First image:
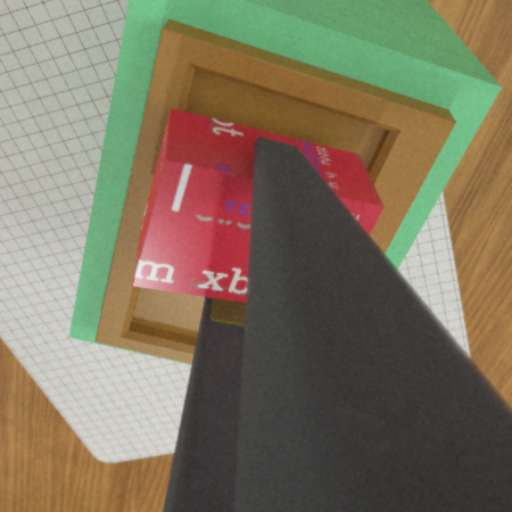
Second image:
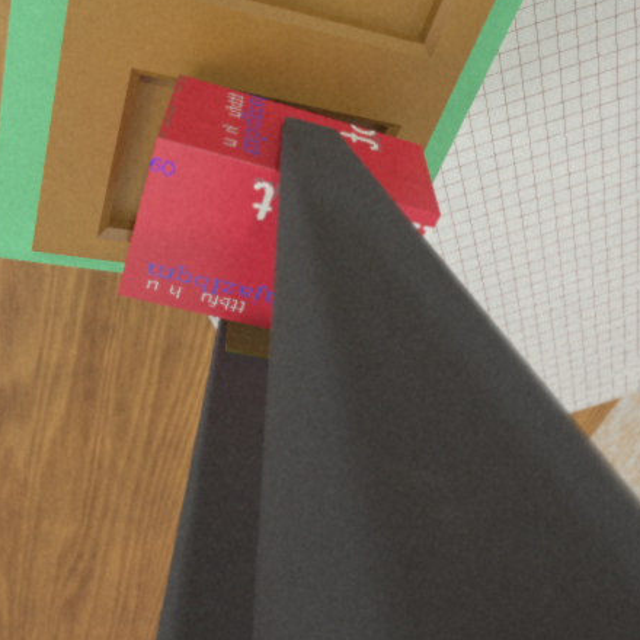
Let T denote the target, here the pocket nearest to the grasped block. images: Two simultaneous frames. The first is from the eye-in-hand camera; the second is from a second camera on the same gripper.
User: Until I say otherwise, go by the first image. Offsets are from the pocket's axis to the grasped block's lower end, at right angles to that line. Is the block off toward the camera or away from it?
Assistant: away
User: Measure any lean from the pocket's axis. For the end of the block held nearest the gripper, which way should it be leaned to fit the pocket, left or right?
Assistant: left
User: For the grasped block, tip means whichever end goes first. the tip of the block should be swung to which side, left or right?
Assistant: right
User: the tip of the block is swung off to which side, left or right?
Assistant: left
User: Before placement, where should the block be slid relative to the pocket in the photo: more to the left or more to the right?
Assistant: It should be slid more to the right.
